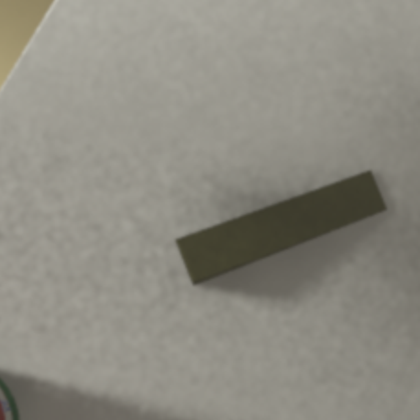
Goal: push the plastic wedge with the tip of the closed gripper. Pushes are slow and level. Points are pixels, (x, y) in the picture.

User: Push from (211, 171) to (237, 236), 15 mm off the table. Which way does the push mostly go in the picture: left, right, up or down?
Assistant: down

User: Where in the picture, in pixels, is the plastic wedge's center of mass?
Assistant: (257, 235)

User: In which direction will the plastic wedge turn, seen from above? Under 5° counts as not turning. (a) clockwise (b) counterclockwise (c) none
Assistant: b
